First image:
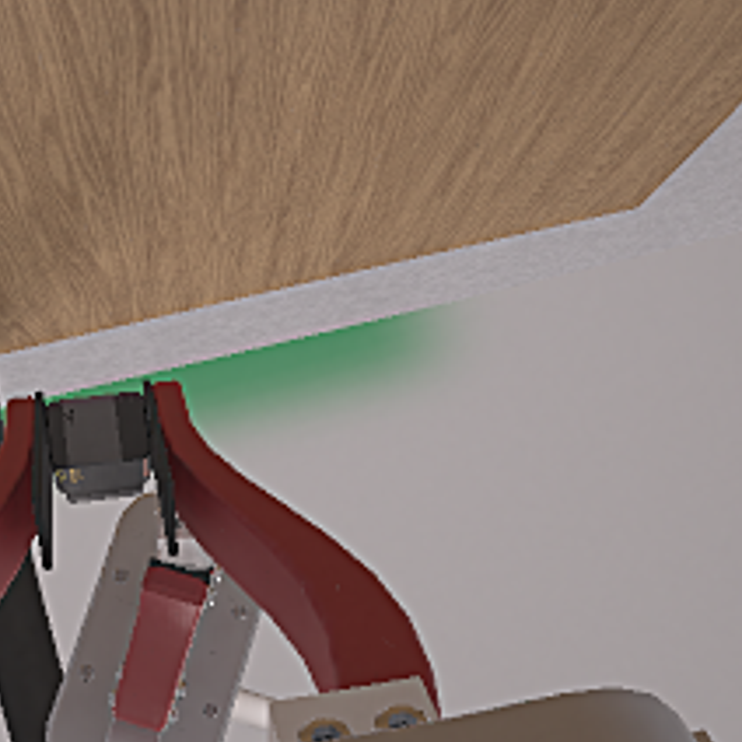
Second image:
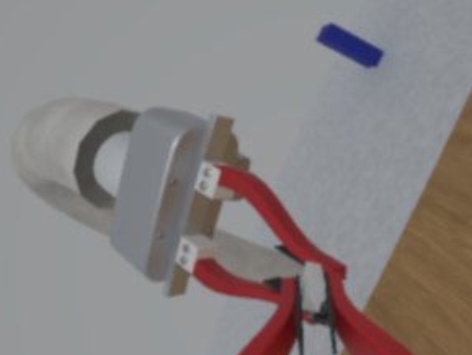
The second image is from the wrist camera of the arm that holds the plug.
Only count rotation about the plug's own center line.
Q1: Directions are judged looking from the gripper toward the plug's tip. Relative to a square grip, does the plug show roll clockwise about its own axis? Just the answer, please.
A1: Yes
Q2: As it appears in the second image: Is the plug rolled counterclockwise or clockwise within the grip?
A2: Clockwise
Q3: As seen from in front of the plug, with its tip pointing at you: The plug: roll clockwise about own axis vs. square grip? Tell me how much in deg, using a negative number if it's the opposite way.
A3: -19
